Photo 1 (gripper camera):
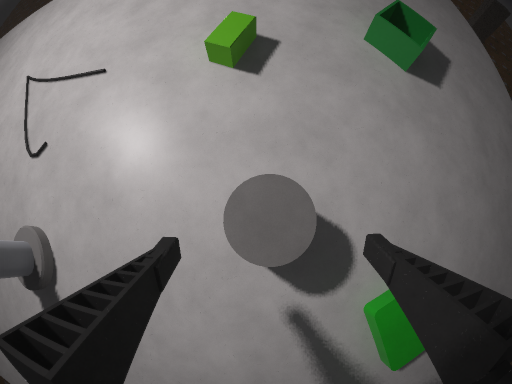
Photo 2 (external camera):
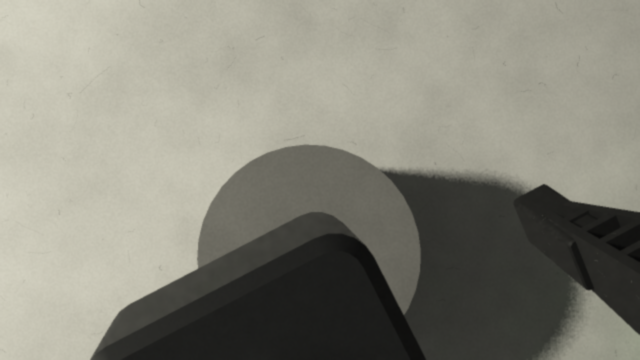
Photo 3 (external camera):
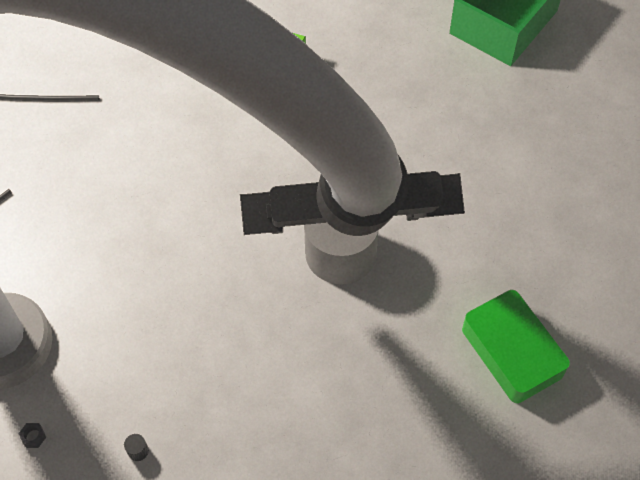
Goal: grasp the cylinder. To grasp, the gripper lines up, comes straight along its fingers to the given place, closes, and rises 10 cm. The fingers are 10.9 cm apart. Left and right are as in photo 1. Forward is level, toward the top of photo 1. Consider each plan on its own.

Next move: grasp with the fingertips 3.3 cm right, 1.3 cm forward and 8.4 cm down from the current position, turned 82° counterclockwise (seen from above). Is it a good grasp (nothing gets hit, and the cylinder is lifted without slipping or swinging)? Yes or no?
No

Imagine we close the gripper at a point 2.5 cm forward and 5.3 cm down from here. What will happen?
It's held firmly, and lifts cleanly.

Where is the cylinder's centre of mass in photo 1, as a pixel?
[268, 221]

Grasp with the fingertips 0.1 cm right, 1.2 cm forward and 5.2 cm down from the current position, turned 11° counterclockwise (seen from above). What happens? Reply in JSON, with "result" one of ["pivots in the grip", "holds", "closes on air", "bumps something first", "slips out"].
{"result": "holds"}

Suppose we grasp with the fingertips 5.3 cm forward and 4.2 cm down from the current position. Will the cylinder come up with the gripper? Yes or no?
No

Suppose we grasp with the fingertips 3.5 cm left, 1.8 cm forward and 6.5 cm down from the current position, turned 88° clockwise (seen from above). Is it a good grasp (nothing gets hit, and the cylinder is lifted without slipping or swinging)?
No
